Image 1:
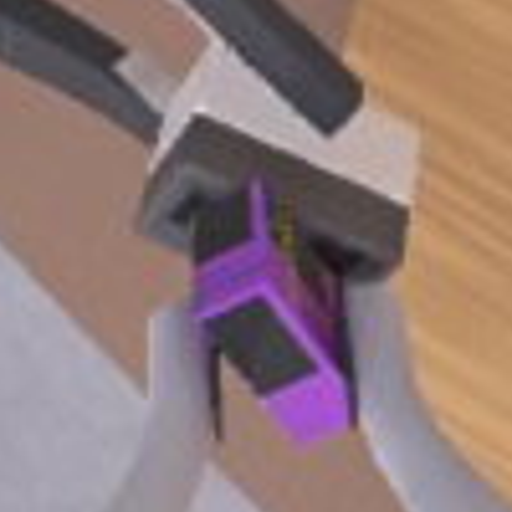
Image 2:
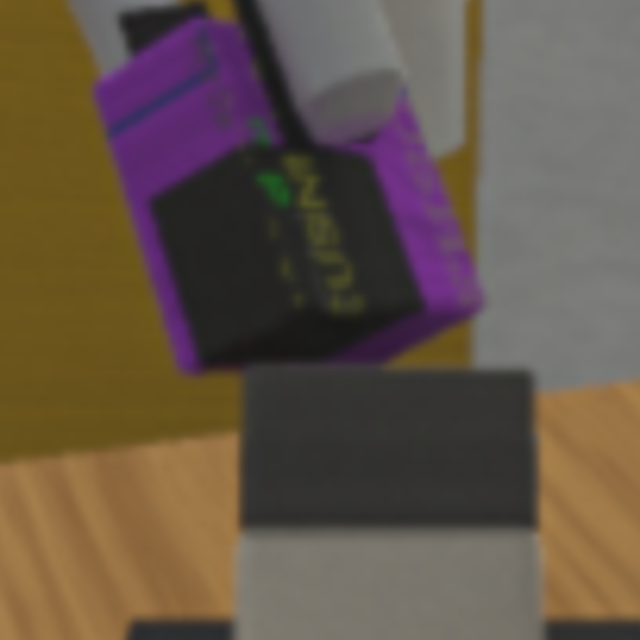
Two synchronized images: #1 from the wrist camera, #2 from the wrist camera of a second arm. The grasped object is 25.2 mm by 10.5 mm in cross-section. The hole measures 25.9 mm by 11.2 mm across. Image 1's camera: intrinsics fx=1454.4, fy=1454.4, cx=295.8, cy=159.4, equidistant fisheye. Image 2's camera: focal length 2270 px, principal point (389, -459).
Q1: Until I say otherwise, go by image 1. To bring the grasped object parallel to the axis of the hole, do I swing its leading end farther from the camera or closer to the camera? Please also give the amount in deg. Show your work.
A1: If it were straight, the grasped object would be seen about 55° from end-on
It's seen about 38° from end-on
Its back end leans 55 - 38 = 17° closer to the camera, so its leading end points farther from the camera
So: 17° closer
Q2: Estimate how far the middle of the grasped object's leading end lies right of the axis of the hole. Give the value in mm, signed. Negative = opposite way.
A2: 1.5
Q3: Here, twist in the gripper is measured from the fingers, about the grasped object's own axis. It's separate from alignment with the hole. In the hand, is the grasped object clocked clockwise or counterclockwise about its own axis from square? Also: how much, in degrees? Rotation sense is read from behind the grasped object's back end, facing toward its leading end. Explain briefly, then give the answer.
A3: Across its leading end, its midline runs from (243, 275) to (305, 245)
Square in the fingers, that would run from (238, 263) to (310, 257)
So it's rolled about 26° counterclockwise
So: 26° counterclockwise
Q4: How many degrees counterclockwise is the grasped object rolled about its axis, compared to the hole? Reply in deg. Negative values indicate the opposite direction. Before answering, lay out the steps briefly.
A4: Across its leading end, its midline runs from (243, 275) to (305, 245)
Matched to the hole, that would run from (258, 286) to (291, 234)
So it's rolled about 33° clockwise
So: -33
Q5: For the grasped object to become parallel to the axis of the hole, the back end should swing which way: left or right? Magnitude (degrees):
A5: 10° left
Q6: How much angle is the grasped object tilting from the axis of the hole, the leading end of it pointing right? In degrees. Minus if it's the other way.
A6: -10
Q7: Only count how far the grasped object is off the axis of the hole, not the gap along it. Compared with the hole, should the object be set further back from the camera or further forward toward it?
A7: Further back
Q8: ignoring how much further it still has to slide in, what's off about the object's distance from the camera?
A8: it's too close
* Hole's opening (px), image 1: (265, 248)
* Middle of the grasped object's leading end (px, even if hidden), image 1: (274, 260)
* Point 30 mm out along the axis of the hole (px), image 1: (224, 440)
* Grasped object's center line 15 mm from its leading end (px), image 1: (281, 334)
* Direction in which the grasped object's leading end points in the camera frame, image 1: [-0.07, -0.55, 0.83]
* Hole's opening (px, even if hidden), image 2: (389, 396)
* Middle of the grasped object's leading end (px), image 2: (344, 342)
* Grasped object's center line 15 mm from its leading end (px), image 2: (275, 145)
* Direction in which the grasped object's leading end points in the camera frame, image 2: [0.35, 0.80, -0.49]
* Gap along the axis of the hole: 3.7 mm
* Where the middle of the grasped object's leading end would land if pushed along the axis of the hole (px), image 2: (343, 397)
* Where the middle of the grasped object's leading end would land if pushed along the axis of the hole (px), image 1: (279, 238)
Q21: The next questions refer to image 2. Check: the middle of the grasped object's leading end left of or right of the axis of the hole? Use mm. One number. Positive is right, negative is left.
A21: -3.2
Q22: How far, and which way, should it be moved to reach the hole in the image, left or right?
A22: 3.2 mm right
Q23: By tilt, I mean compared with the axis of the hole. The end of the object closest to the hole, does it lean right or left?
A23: It leans right.
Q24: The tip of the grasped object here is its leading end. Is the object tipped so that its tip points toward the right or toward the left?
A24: Its tip points toward the right.
